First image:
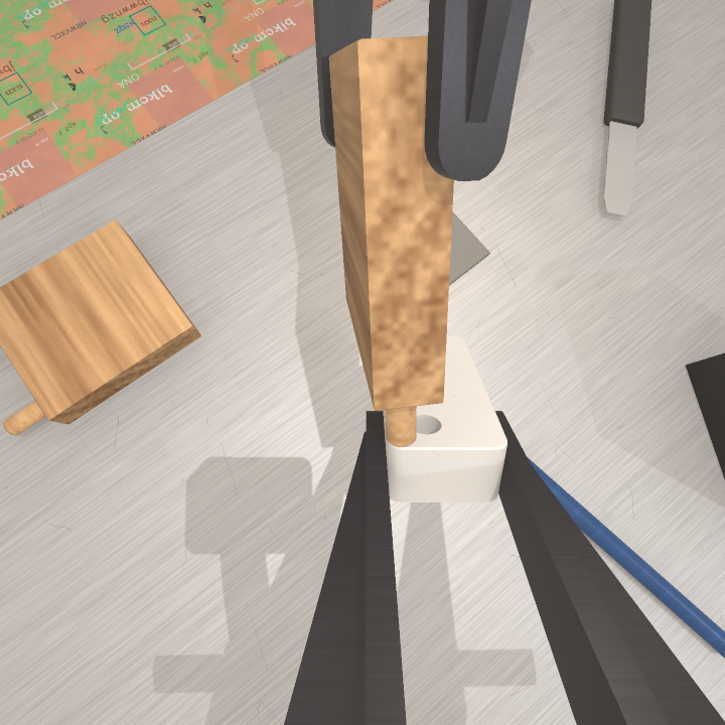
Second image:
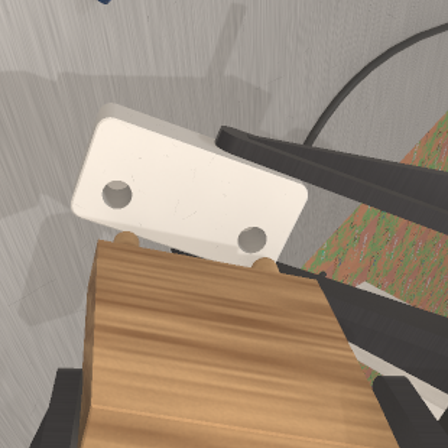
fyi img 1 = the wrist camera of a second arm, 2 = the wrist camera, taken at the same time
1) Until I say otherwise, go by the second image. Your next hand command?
Tilt the held piece's back end 3 degrees toward the viewer, pivoting on its tip. Roll it 7 degrees clockwise, as seen from its back end. Move the held piece 0.5 mm to the left and 11.3 mm toward the viewer. Then slide it straight in.
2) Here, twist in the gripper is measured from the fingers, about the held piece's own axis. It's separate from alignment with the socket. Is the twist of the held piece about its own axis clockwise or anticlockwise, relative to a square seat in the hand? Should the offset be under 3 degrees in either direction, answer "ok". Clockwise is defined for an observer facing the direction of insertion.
Clockwise
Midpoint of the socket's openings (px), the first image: [417, 382]
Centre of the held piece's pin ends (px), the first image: [386, 392]
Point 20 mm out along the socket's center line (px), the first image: [421, 319]
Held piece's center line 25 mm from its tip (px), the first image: [384, 309]
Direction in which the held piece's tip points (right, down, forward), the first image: [0.05, 0.86, 0.52]
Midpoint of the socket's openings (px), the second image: [185, 217]
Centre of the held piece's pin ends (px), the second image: [195, 254]
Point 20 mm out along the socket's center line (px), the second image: [192, 247]
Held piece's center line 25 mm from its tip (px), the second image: [205, 301]
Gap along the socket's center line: 1.0 mm
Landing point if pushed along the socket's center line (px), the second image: [195, 253]
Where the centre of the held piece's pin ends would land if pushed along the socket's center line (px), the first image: [386, 395]
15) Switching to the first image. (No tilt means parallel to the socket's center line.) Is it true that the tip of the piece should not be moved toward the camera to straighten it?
No
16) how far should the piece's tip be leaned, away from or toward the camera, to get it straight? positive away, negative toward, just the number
-2°
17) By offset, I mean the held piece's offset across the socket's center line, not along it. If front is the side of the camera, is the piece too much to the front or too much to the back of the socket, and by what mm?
Too much to the front, 7.5 mm.
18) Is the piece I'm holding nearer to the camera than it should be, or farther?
It's nearer than it should be.
